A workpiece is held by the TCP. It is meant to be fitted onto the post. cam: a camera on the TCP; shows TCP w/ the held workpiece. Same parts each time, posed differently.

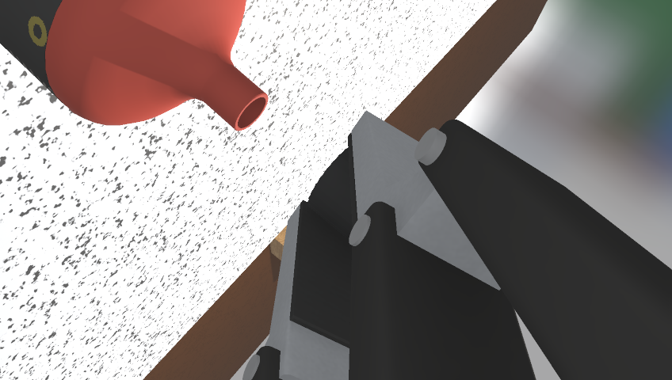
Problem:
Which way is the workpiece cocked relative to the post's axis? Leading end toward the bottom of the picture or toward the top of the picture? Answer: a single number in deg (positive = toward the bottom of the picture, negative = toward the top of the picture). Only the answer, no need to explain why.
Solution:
2

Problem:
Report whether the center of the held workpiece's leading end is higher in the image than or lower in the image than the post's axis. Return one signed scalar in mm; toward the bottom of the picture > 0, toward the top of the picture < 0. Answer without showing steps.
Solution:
-1.8

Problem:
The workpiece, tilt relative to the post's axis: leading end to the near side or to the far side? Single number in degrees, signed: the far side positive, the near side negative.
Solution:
1

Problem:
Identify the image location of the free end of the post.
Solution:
[251, 112]

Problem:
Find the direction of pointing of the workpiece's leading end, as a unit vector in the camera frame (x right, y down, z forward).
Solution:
[-0.76, -0.62, 0.22]

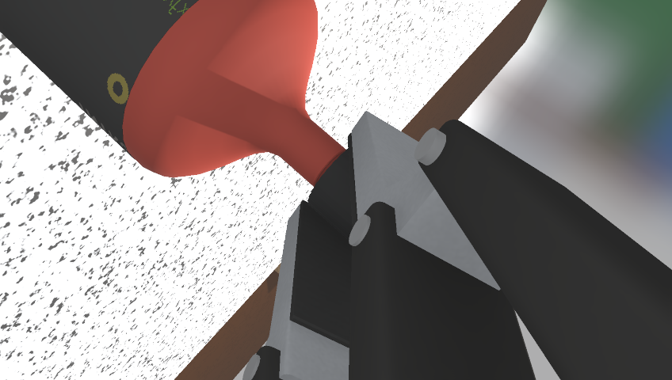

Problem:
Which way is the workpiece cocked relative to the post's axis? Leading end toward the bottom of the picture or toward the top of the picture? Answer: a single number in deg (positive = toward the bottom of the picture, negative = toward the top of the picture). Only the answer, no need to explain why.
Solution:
0

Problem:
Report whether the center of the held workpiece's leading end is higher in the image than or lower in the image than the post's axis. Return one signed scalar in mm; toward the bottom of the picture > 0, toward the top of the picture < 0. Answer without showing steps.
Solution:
0.0

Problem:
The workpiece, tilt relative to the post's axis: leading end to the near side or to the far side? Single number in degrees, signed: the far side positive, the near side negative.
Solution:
0

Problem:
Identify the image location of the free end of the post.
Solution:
[330, 168]

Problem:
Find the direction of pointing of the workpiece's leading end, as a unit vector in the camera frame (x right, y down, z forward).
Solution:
[-0.74, -0.65, 0.20]

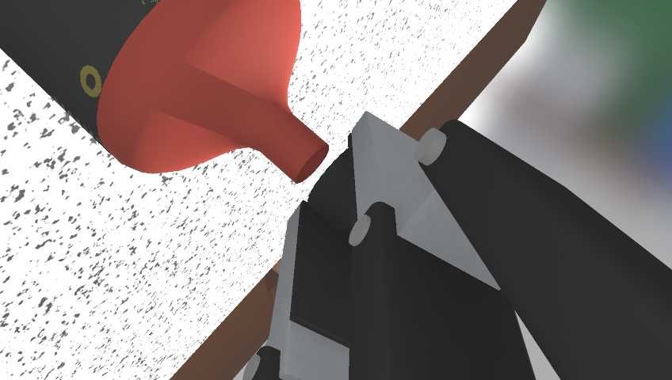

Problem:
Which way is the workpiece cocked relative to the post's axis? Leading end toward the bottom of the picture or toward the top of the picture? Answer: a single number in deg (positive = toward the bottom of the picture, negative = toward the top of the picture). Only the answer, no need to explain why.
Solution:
0

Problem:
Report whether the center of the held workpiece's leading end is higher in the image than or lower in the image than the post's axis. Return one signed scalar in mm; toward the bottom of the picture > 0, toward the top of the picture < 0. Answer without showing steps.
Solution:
-1.8

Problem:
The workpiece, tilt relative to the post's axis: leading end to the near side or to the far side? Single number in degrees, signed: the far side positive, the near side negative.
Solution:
1

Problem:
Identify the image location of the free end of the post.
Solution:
[312, 164]

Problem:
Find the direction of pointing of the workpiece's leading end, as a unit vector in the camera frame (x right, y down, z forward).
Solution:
[-0.73, -0.65, 0.21]

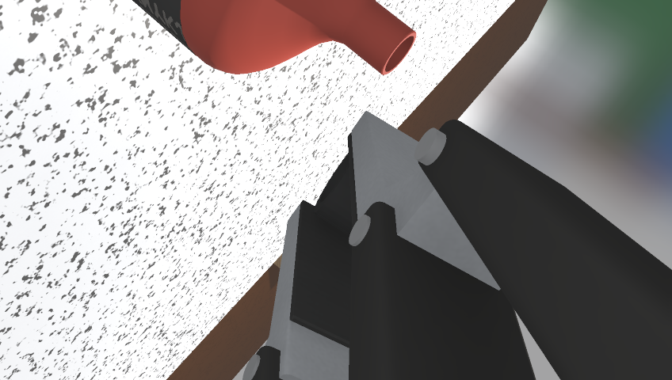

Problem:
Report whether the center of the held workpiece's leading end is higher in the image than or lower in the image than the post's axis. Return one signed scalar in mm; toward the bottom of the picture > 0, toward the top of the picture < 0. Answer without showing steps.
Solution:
27.8

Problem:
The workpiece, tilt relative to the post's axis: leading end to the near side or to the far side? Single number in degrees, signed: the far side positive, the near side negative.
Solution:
-19

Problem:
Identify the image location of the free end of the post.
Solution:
[399, 54]

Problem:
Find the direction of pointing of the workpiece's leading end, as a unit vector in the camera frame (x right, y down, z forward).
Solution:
[-0.83, -0.54, -0.12]
